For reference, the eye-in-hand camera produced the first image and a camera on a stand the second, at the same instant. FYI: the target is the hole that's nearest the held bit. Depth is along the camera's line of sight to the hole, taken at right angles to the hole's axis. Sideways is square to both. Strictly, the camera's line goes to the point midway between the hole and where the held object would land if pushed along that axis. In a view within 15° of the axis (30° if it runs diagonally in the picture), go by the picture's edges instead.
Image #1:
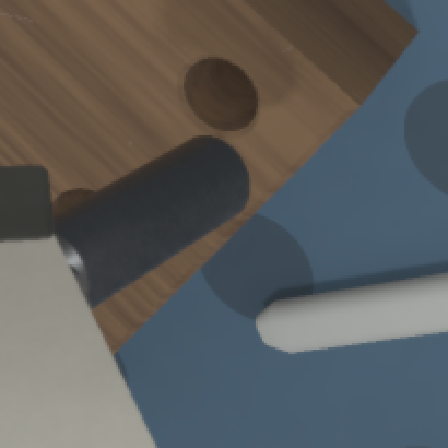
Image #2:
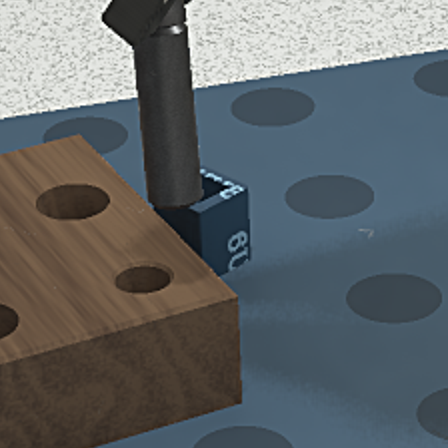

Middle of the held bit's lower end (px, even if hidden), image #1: [217, 174]
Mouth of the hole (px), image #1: [218, 97]
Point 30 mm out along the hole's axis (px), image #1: [121, 197]
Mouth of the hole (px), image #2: [142, 277]
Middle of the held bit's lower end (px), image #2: [175, 202]
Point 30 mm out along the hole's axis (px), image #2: [134, 149]
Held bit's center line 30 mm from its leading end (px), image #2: [162, 60]
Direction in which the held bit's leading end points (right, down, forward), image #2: [0.09, 0.95, 0.30]
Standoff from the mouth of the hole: 0.0197 m
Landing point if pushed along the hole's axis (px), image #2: [179, 285]
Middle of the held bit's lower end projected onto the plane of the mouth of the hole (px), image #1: [275, 108]
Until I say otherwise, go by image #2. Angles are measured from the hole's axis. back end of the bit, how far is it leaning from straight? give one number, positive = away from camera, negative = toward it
+10°
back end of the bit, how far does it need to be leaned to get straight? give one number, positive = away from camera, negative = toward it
-10°
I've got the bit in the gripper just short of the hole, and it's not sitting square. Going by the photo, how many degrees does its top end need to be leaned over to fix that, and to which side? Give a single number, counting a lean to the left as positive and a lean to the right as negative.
-2°
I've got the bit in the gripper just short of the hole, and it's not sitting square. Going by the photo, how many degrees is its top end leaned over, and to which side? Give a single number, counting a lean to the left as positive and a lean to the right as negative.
2°
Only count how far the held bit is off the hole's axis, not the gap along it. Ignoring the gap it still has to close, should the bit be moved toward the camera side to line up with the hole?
No
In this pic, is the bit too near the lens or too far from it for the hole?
Too near
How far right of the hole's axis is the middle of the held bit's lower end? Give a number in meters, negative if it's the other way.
+0.0076
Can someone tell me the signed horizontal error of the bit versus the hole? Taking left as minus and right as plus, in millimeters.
+7.6 mm
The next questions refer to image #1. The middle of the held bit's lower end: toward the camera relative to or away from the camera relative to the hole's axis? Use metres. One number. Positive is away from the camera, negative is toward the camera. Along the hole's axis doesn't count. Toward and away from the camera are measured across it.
-0.0053
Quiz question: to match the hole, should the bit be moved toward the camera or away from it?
Away from it
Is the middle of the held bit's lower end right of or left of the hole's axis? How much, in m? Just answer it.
Right, 0.0069 m
